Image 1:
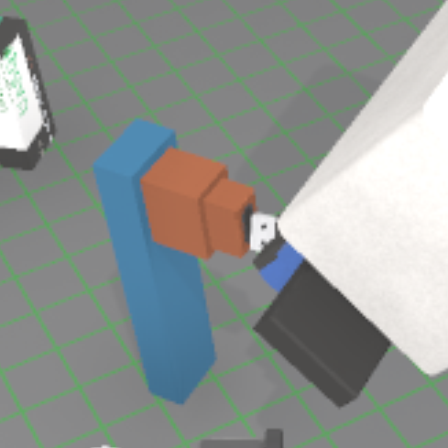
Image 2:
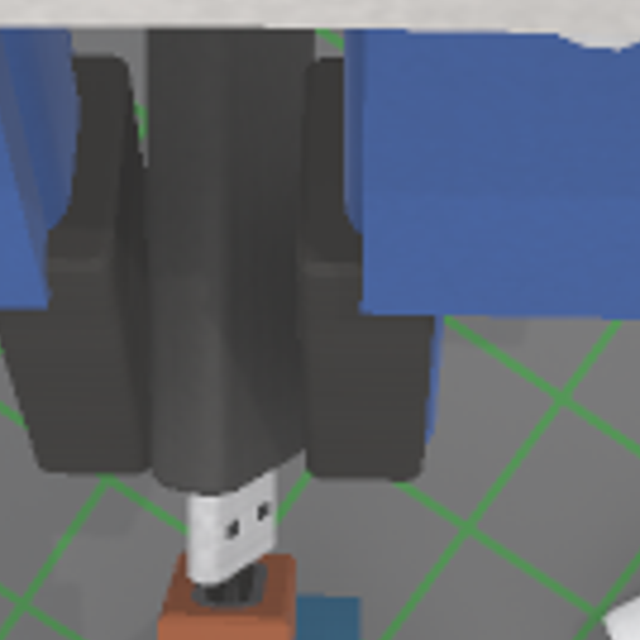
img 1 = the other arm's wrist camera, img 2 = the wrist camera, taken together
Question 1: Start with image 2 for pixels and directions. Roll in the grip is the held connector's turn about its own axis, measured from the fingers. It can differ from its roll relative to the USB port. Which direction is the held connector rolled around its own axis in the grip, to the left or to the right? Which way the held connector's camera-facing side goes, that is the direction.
left
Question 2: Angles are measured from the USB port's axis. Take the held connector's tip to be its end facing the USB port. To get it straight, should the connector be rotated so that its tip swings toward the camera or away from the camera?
Toward the camera
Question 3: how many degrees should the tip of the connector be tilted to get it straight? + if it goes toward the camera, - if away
+6.4°
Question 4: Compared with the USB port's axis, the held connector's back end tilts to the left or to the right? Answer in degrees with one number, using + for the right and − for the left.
-1.0
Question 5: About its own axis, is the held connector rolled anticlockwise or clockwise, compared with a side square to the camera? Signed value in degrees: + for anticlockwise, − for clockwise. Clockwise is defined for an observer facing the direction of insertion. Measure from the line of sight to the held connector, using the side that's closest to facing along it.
-32.8
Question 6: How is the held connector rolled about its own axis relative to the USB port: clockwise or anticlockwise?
clockwise
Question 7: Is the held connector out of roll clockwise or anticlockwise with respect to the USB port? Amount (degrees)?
28.8° clockwise
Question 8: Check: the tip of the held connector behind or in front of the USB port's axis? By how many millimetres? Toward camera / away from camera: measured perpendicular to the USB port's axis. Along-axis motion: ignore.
1.6 mm behind
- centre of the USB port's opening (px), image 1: (248, 224)
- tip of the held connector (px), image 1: (253, 230)
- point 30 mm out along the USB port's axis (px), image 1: (373, 265)
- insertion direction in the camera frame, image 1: [-0.90, -0.34, 0.29]
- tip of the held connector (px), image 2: (232, 562)
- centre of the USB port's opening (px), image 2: (230, 583)
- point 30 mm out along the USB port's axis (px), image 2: (237, 117)
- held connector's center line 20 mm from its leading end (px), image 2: (231, 267)
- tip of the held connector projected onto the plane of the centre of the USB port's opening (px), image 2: (232, 575)
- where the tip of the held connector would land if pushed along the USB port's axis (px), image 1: (249, 229)
